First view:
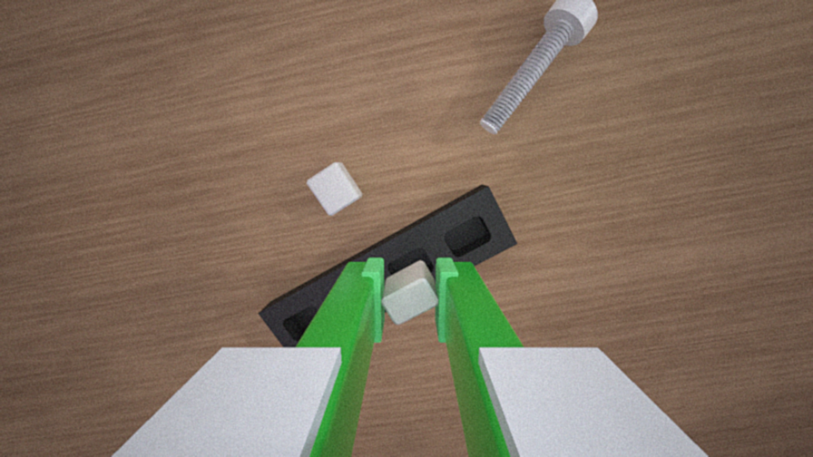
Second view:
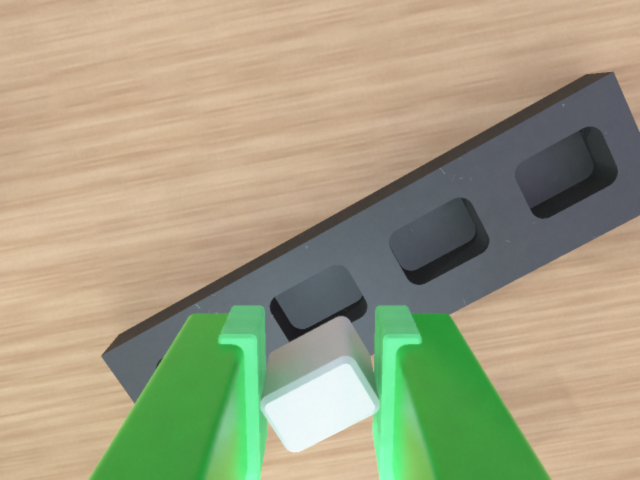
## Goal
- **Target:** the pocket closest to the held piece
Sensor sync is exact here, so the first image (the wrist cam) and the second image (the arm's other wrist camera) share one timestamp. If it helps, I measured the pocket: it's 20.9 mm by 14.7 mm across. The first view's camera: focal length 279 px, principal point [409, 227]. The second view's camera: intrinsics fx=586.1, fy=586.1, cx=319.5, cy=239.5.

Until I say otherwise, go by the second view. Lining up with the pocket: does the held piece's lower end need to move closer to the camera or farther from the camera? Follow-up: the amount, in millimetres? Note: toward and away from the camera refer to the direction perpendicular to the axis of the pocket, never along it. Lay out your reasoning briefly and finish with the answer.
The second view: leading end at [319, 356], pocket at [318, 307]
The first view: leading end at [410, 280], pocket at [410, 267]
Let g be the gap along the axis, d the offset away from the second view's camera, and s the offset to the right in the second view
s ≈ 0.1 mm
In the second view it looks 9.9 mm out along the axis: 0.34 g + 0.94 d = 9.9
In the first view it looks 5.3 mm out along the axis: 0.35 g - 0.94 d + 0.01 s = 5.3
Solving: g = 22.0 mm, d = 2.6 mm
Final answer: closer, 2.6 mm
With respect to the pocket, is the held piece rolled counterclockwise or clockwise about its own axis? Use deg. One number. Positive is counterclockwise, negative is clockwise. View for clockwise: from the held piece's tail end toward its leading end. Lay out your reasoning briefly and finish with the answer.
Across its leading end, its midline runs from [284, 375] to [355, 337]
Matched to the pocket, that would run from [284, 375] to [355, 337]
So it's rolled about 0°
Final answer: 0
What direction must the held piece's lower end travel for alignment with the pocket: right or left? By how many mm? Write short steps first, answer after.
Leading end at [319, 356], pocket at [318, 307]
Gap along the axis ≈ 21.8 mm
Pushed straight in, it lands at [319, 317]
Its miss has a component of 0.6 px right
Scale that way ≈ 4.24 px/mm
Offset = 0.6 / 4.24 = 0.1 mm
Final answer: left, 0.1 mm
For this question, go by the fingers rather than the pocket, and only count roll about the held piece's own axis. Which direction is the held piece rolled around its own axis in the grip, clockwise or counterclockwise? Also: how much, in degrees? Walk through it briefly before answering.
Across its leading end, its midline runs from [284, 375] to [355, 337]
Square in the fingers, that would run from [278, 356] to [360, 356]
So it's rolled about 30° counterclockwise
Final answer: counterclockwise, 30 deg
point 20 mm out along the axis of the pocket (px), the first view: [410, 284]
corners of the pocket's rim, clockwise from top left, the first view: [385, 265], [421, 245], [436, 269], [399, 289]
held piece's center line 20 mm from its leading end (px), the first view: [409, 303]
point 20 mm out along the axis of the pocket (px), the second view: [318, 341]
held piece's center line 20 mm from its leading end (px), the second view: [319, 407]
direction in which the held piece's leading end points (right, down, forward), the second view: [0.00, -0.23, 0.97]
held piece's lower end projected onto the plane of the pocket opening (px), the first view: [410, 262]
